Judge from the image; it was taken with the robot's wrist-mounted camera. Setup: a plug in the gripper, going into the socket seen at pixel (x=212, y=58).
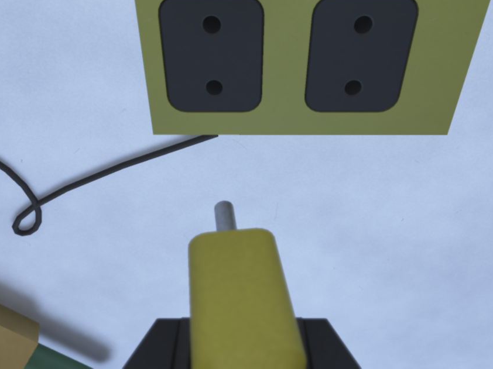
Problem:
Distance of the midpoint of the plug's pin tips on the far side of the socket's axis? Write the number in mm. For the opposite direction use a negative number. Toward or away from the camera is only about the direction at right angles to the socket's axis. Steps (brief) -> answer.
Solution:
Tip at (224, 237), socket at (212, 58)
Gap along the axis ≈ 44.6 mm
Pushed straight in, it lands at (229, 134)
Its miss has a component of 74.8 px to the far side
Scale that way ≈ 2.94 px/mm
Offset = 74.8 / 2.94 = 25.4 mm
Answer: 25.4

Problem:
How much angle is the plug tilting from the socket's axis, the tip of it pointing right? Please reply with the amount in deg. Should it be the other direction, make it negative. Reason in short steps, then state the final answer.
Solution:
Tip at (224, 237)
30 mm back along its center line: (239, 352)
If it were straight, that would be at (219, 356)
The difference has a component of 19.5 px right
At about 5.44 px/mm, that's 19.5 / 5.44 = 3.6 mm
Its back end leans asin(3.6 / 30) = 7° that way, so its tip points left
Answer: -7

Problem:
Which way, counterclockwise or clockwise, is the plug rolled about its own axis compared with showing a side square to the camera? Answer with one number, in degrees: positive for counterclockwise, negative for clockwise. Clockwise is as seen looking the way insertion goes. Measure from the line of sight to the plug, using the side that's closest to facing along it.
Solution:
-4

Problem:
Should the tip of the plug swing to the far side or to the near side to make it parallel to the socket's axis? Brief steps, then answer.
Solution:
If it were straight, the plug would be seen about 46° from end-on
It's seen about 44° from end-on
Its back end leans 46 - 44 = 2° to the near side, so its tip points to the far side
Answer: near side

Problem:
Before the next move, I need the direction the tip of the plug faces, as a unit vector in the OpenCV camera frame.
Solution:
[-0.12, -0.56, 0.82]

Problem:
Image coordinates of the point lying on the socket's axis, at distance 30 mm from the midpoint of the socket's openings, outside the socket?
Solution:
(206, 111)

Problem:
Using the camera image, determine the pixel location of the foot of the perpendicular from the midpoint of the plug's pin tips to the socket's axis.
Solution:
(201, 147)

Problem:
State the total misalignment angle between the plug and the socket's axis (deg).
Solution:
7°
